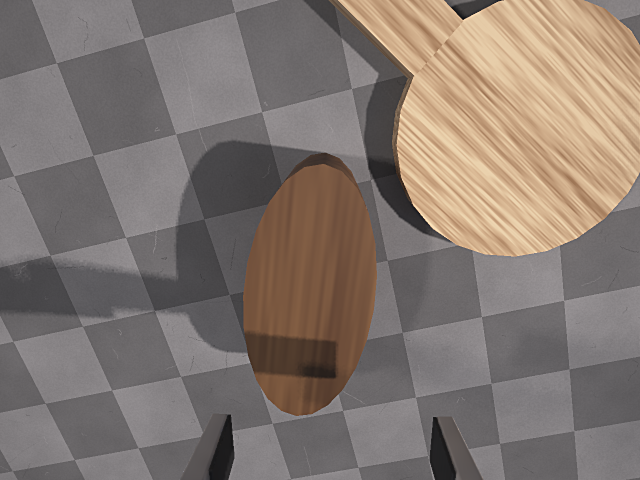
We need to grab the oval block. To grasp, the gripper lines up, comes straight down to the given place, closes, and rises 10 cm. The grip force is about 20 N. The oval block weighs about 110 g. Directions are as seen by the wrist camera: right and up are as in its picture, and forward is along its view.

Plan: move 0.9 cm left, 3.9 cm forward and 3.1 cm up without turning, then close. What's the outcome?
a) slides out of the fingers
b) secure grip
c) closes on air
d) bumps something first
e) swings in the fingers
b

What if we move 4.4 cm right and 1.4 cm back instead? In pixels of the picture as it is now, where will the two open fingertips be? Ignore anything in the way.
(376, 459) and (600, 462)

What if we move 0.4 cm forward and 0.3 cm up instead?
(235, 422) and (427, 424)

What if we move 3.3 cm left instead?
(129, 435) and (326, 438)

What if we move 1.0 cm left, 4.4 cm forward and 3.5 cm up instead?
(230, 305) and (378, 306)

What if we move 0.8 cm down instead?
(233, 460) and (431, 463)

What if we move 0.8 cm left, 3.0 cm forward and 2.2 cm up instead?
(228, 342) and (388, 343)

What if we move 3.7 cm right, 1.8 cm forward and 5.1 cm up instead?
(345, 273) and (520, 274)
